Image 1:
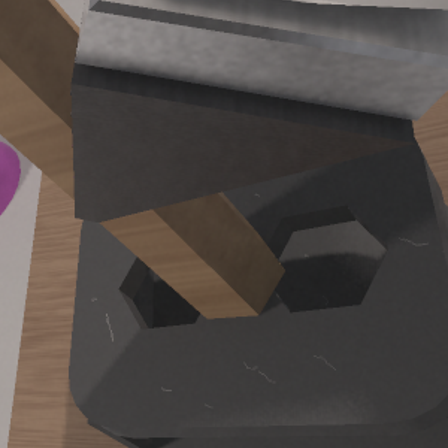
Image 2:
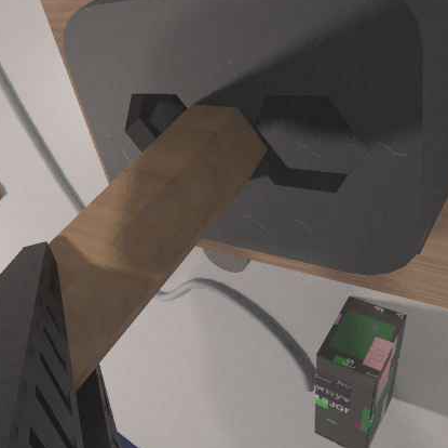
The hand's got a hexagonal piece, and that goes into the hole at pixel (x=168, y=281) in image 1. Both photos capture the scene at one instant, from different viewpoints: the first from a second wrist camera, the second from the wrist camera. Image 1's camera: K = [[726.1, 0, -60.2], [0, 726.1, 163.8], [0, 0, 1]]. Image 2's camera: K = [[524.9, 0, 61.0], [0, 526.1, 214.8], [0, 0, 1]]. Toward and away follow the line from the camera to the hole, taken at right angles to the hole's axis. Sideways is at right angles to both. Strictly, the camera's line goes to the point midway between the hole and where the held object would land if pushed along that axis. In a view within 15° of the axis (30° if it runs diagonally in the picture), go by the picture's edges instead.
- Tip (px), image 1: [232, 275]
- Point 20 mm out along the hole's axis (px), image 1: [126, 244]
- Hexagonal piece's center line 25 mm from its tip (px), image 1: [182, 224]
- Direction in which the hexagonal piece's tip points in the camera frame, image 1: [0.65, 0.51, 0.57]
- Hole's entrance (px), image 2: [164, 134]
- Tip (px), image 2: [220, 143]
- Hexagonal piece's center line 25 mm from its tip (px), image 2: [161, 207]
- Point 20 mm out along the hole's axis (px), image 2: [118, 179]
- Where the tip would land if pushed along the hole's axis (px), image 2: [220, 142]
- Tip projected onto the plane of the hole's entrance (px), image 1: [233, 276]
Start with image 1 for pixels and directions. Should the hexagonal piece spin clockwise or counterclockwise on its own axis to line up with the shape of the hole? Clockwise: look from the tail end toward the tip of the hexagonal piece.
Counterclockwise
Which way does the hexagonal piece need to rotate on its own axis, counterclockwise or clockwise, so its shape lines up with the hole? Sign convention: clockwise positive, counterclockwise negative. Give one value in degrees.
-3
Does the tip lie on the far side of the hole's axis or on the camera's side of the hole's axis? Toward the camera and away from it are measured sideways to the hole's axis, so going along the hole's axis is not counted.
Camera's side
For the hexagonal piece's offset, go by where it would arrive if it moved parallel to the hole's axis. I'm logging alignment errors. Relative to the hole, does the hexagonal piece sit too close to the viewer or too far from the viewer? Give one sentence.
It sits too close to the viewer.
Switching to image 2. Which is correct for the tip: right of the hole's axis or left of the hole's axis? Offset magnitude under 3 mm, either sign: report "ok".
Right
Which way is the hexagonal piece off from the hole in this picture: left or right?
right
